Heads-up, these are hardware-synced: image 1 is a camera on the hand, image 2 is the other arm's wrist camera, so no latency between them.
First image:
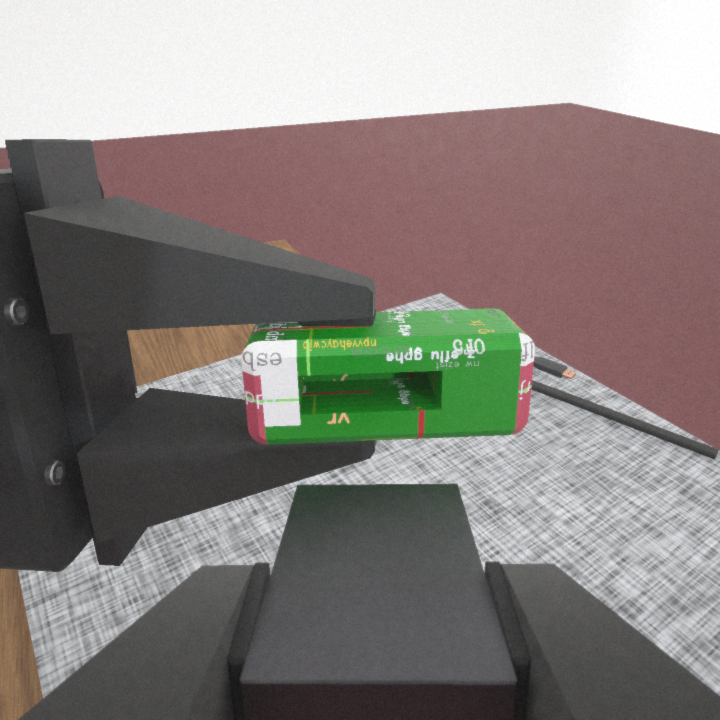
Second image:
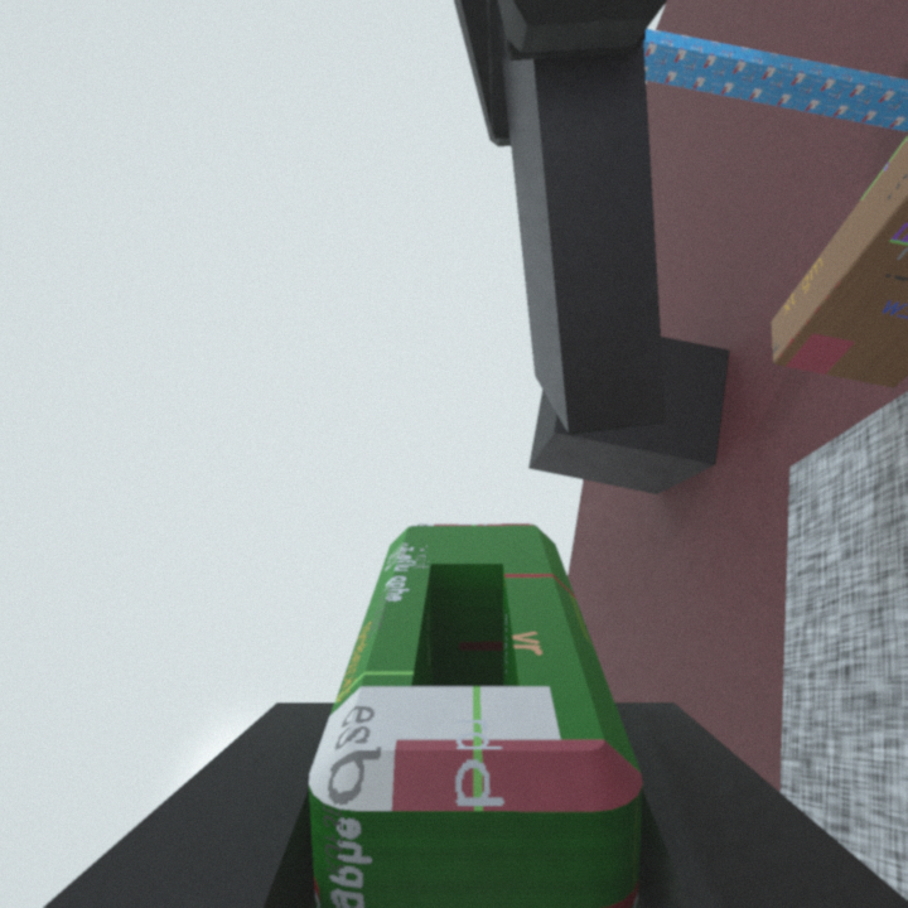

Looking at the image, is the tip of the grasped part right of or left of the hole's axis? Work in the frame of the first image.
left
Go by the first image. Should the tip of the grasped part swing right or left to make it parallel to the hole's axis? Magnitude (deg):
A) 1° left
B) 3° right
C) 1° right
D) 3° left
D
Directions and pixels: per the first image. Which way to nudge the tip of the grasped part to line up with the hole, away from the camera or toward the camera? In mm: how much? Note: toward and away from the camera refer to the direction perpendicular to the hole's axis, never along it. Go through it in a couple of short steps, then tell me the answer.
The first image: tip at (377, 502), hole at (370, 392)
The second image: tip at (587, 396), hole at (466, 613)
Let g be the gap along the axis, d the offset away from the first image's camera, and s the offset to the right in the first image
s ≈ -1.4 mm
In the first image it looks 17.7 mm out along the axis: 0.41 g + 0.91 d + 0.01 s = 17.7
In the second image it looks 18.1 mm out along the axis: 0.92 g + 0.04 d + 0.39 s = 18.1
Solving: g = 19.8 mm, d = 10.5 mm
Answer: toward, 10.5 mm
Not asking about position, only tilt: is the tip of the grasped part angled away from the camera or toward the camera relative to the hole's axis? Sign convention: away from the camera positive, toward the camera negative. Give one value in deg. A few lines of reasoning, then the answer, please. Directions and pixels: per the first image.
If it were straight, the grasped part would be seen about 35° from end-on
It's seen about 28° from end-on
Its tail end leans 35 - 28 = 7° toward the camera, so its tip points away from the camera
Answer: 7
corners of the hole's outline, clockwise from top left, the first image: (297, 375), (442, 370), (441, 409), (299, 414)
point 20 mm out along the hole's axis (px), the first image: (378, 445)
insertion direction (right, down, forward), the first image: [-0.04, -0.35, 0.94]
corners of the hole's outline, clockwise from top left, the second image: (430, 563), (503, 563), (519, 686), (411, 686)
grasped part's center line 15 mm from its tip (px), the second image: (571, 214)
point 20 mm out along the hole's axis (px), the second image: (463, 395)
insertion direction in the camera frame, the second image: [0.01, 0.98, 0.19]
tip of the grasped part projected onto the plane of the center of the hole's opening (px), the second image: (582, 613)
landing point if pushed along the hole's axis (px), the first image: (369, 443)
